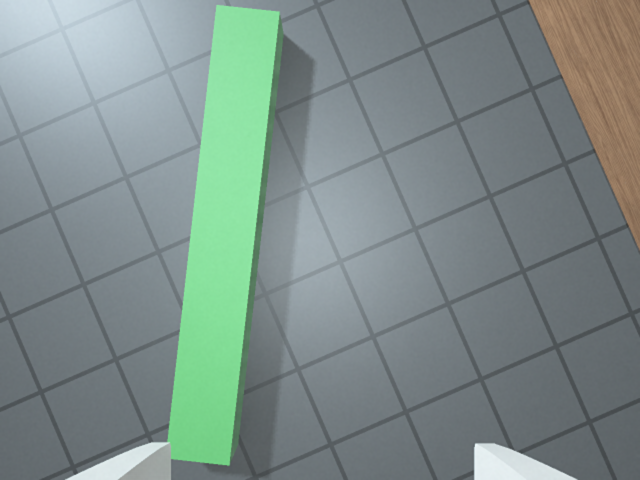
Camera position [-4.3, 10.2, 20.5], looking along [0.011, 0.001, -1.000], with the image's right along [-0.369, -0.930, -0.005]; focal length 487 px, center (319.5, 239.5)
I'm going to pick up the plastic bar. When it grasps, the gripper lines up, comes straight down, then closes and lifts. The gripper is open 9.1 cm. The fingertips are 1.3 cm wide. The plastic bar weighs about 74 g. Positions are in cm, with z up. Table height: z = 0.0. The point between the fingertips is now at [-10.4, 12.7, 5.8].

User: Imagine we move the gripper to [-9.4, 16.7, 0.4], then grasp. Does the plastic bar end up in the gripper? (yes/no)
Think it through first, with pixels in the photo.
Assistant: Open fingertips: [112, 418] and [333, 419]
Their height above the table: 0.4 cm
Way in: clear.
The fingers overlap it by 1.5 cm from their tips.
Width at the pads: 2.5 cm
Once gripped, the pads press on it head-on.
Weight: about 74 g
Center of mass: [227, 234], 7.6 cm horizontally from the middle of where it's gripped
The pads can hold that.
Answer: yes
